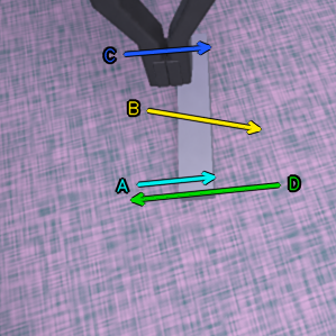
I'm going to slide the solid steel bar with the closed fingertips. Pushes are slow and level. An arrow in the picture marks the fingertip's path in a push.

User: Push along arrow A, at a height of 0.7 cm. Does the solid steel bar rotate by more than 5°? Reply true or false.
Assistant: true
